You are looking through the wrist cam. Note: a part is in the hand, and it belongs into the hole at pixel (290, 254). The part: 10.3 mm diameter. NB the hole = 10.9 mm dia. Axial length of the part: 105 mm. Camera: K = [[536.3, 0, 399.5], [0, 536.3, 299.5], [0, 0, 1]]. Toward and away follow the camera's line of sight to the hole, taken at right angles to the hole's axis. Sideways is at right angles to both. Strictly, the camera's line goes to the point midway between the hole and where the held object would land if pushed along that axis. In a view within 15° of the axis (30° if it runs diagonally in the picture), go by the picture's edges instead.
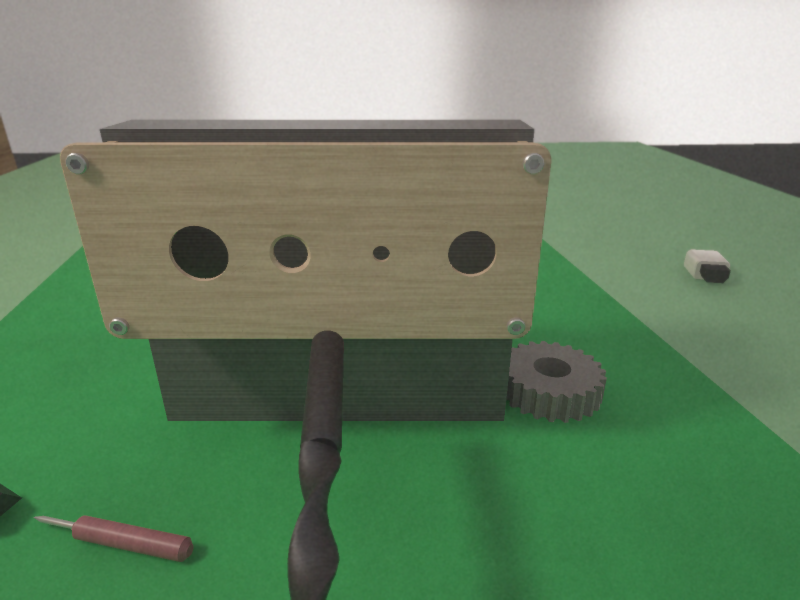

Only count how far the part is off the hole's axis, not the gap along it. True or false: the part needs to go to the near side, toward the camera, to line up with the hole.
True
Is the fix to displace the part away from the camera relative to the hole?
No
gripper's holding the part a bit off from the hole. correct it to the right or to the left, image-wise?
to the left
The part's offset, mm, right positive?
20.4 mm
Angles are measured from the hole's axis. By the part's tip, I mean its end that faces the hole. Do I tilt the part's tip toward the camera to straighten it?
No.
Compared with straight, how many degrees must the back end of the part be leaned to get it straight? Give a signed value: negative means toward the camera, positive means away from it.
-2°
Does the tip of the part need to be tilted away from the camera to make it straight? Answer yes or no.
yes
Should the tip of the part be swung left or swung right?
It should be swung right.
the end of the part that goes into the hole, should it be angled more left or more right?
right
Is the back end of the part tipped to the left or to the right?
right
